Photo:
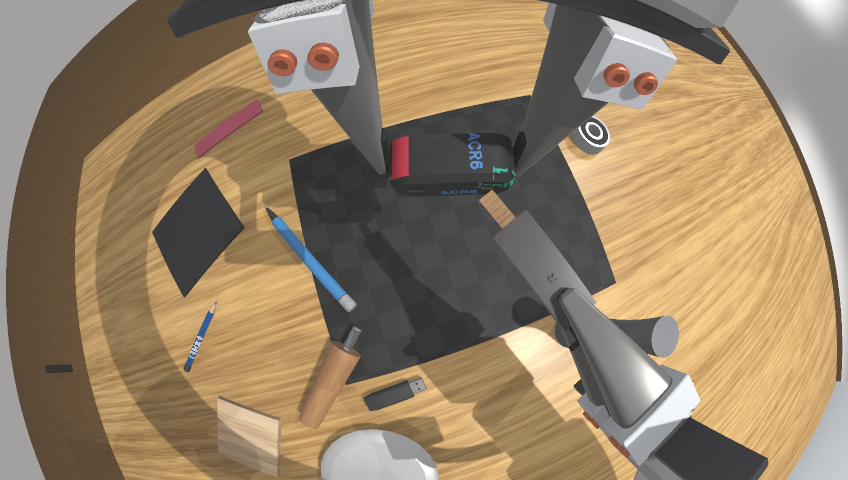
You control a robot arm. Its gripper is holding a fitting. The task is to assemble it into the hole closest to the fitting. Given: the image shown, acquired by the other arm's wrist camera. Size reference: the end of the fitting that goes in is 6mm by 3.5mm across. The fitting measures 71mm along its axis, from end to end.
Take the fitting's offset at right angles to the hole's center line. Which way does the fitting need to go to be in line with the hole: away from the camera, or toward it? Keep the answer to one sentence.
It needs to go toward the camera.
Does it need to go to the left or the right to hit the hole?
right
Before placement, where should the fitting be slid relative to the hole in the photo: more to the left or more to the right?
It should be slid more to the right.
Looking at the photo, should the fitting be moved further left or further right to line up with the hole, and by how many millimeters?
Further right, 1.6 mm
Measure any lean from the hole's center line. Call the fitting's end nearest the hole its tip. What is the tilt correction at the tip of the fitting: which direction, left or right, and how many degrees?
Right, 36°
